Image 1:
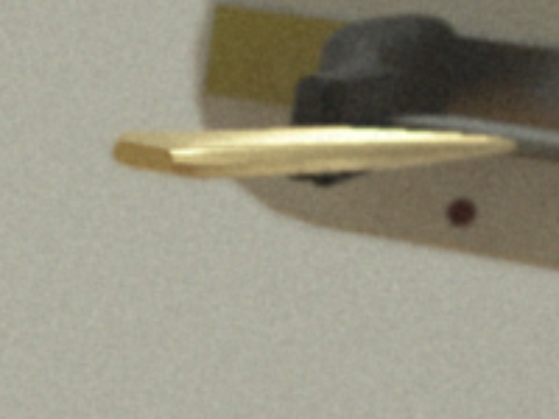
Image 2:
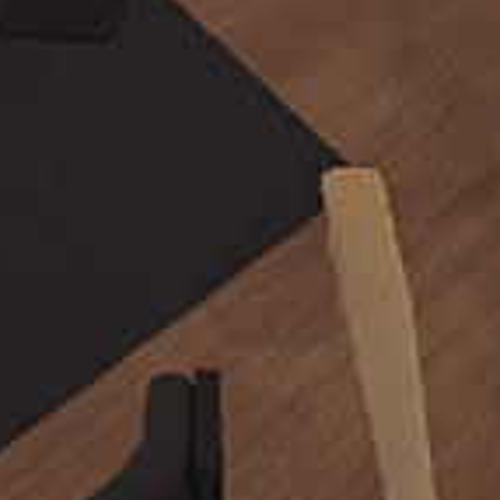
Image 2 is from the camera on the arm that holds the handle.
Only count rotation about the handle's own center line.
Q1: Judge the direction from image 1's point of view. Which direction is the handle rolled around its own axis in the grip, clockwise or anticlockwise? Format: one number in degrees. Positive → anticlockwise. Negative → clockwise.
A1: 0
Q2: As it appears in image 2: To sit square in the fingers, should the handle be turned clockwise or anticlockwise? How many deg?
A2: 0°
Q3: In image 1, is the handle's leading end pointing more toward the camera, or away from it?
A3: toward
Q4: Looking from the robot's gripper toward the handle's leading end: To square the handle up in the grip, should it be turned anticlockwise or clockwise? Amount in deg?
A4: 0°
